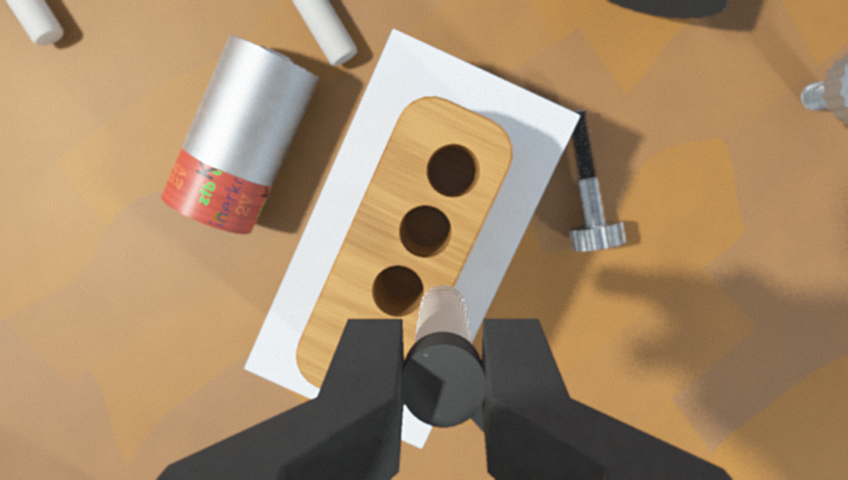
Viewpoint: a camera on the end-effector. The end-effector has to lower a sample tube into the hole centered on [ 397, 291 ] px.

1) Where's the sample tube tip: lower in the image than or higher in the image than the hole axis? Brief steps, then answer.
Leading end at [442, 306], hole at [397, 291]
Gap along the axis ≈ 12.3 mm
Pushed straight in, it lands at [442, 296]
Its miss has a component of 5.5 px down in the image
Scale that way ≈ 3.75 px/mm
Offset = 5.5 / 3.75 = 1.5 mm
=> Lower

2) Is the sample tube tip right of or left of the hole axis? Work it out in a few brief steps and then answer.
Leading end at [442, 306], hole at [397, 291]
Gap along the axis ≈ 12.3 mm
Pushed straight in, it lands at [442, 296]
Its miss has a component of 45.0 px right
Scale that way ≈ 3.8 px/mm
Offset = 45.0 / 3.8 = 11.8 mm
=> Right
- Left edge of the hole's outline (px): [371, 291]
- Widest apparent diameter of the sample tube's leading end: 40 px
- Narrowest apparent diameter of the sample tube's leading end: 39 px
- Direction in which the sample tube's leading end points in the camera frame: [0.02, -0.10, 0.99]
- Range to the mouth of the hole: 17.1 cm
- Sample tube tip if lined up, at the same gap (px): [394, 300]
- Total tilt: 0°
